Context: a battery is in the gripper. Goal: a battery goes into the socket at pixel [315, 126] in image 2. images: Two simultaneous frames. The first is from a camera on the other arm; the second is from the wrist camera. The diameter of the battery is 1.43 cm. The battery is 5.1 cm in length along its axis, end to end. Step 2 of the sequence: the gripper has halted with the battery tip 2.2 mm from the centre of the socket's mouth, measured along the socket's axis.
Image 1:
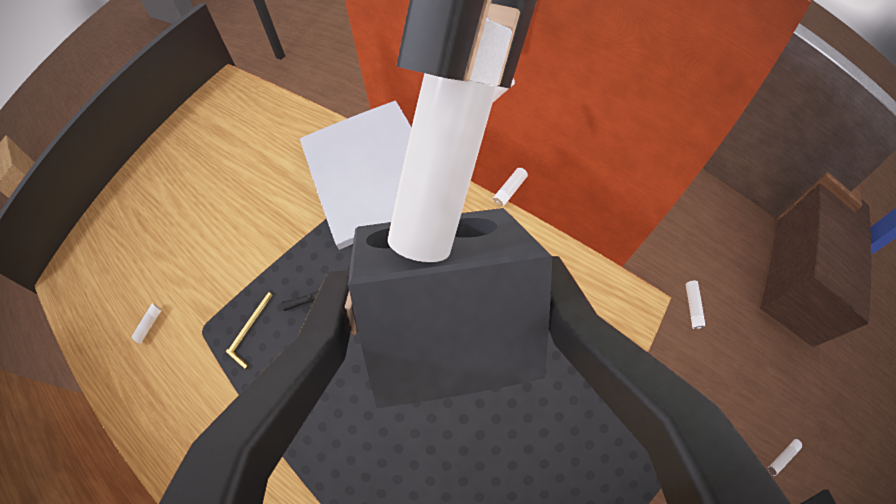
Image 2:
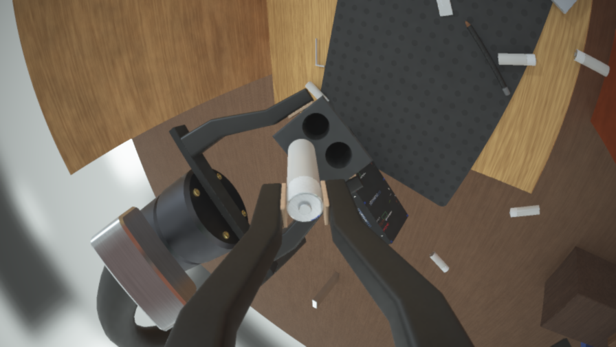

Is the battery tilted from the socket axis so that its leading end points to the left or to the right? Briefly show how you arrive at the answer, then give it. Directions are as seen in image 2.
Leading end at (301,151)
50 mm back along its center line: (305,208)
If it were straight, that would be at (291,170)
The difference has a component of 12.9 px to the right
At about 2.69 px/mm, that's 12.9 / 2.69 = 4.8 mm
Its tail end leans asin(4.8 / 50) = 6° that way, so its leading end points to the left
So: left

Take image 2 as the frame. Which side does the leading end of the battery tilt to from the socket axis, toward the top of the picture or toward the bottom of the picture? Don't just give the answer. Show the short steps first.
Leading end at (301,151)
50 mm back along its center line: (305,208)
If it were straight, that would be at (291,170)
The difference has a component of 39.4 px toward the bottom of the picture
At about 2.6 px/mm, that's 39.4 / 2.6 = 15.2 mm
Its tail end leans asin(15.2 / 50) = 18° that way, so its leading end points toward the top of the picture
So: up

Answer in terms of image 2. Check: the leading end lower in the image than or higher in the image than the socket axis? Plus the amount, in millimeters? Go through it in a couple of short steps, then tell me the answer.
Leading end at (301,151), socket at (315,126)
Gap along the axis ≈ 2.2 mm
Pushed straight in, it lands at (301,150)
Its miss has a component of 23.9 px toward the bottom of the picture
Scale that way ≈ 1.84 px/mm
Offset = 23.9 / 1.84 = 13.0 mm
So: lower, 13.0 mm
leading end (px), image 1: (418,246)
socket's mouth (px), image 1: (394,236)
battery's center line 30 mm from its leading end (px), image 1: (451,116)
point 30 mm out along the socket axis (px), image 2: (314,130)
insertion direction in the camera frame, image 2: [0.05, -0.22, 0.97]
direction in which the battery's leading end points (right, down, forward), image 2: [-0.05, -0.50, 0.86]
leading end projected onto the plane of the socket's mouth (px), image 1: (419,255)
